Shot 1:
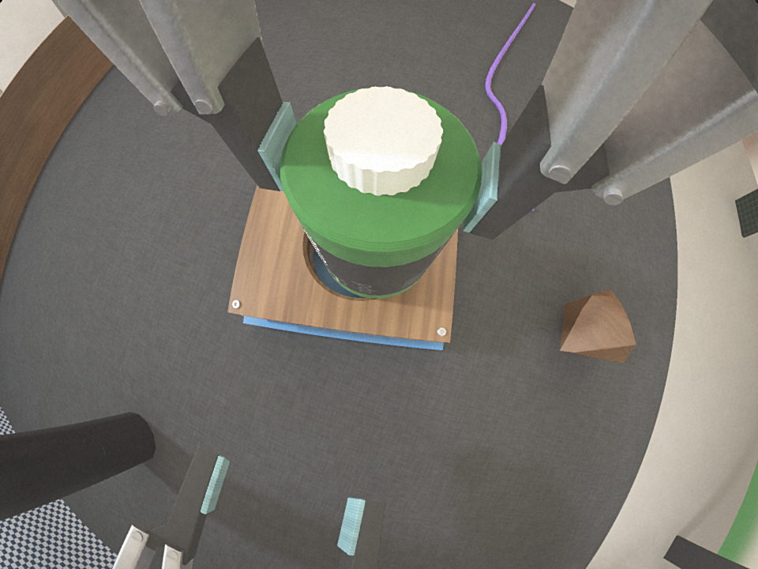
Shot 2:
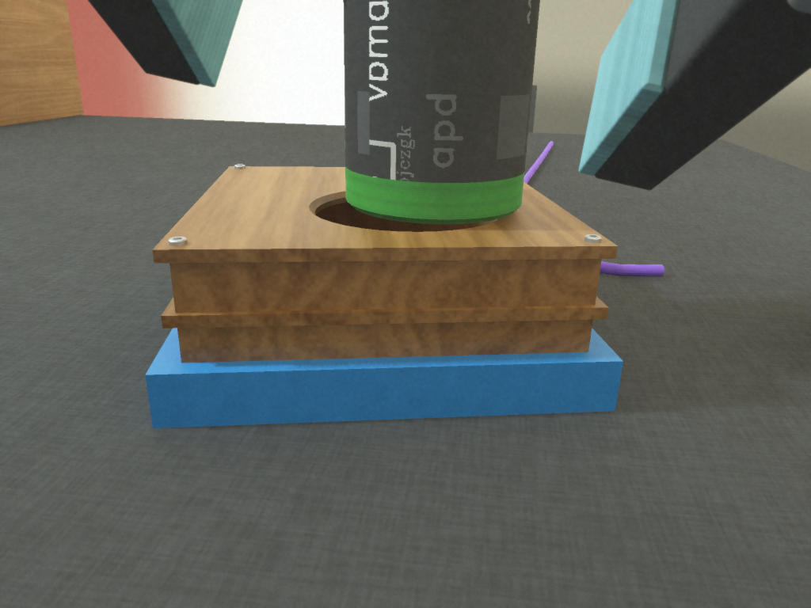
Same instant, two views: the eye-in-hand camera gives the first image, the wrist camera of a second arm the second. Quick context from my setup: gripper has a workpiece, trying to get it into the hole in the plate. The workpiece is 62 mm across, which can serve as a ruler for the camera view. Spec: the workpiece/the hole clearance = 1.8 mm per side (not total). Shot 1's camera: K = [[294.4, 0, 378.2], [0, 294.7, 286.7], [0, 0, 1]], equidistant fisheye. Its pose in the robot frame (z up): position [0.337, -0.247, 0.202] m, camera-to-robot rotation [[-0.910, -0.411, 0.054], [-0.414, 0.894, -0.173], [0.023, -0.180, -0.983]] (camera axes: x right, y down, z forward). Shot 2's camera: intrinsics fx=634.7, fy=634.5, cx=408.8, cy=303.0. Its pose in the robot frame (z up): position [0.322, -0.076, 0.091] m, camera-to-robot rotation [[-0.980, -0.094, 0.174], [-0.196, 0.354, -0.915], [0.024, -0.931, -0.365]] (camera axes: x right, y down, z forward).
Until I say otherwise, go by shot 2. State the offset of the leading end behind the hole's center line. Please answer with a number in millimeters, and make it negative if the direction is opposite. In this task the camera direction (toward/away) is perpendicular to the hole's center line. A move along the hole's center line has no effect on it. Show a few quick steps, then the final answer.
Shot 2: leading end at x=433, y=203, hole at x=407, y=206
Shot 1: leading end at x=376, y=245, hole at x=361, y=241
Let g be the gap along the axis, d the offset away from shot 2's camera, and s the offset to the right in shot 2
s ≈ 9.3 mm
In shot 2 it looks 1.1 mm out along the axis: 0.98 g + 0.22 d = 1.1
In shot 1 it looks -3.1 mm out along the axis: 0.33 g + 0.88 d - 0.33 s = -3.1
Solving: g = 1.2 mm, d = -0.5 mm
Answer: -0.5
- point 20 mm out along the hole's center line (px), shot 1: x=360, y=228
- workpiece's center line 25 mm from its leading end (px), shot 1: x=377, y=229
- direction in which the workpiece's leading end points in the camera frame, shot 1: [-0.02, 0.18, 0.98]
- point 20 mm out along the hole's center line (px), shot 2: x=408, y=149
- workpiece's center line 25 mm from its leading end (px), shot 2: x=436, y=131
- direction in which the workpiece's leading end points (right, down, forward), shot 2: [-0.02, 0.93, 0.37]
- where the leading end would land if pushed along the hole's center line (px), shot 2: x=433, y=207
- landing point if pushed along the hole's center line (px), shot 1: x=376, y=246
